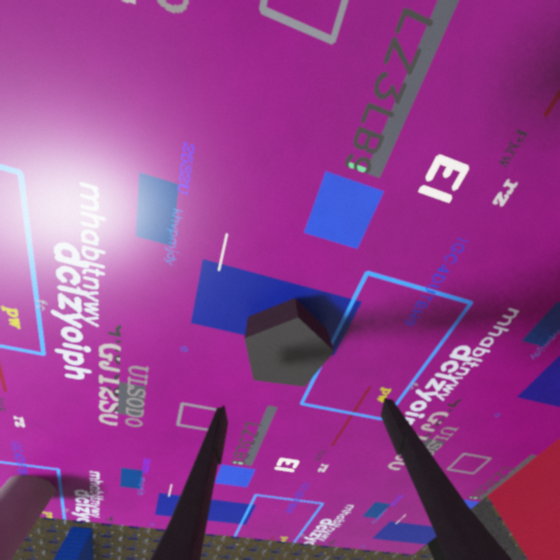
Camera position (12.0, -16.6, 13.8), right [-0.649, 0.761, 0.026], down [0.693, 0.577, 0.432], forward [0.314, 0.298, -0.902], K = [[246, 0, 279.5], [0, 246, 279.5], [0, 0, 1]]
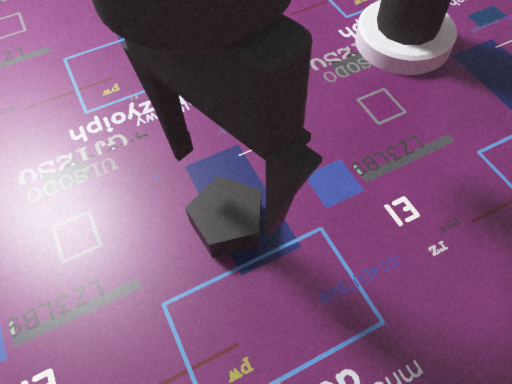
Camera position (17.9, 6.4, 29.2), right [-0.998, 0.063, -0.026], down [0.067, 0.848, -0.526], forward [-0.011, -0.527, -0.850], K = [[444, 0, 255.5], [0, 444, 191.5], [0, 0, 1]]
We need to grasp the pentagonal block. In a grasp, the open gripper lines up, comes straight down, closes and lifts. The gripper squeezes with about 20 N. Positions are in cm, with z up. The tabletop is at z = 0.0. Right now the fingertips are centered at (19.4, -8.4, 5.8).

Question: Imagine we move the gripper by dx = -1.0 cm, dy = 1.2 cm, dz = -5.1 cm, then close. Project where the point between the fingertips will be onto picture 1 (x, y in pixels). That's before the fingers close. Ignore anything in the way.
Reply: (318, 341)

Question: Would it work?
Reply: No.
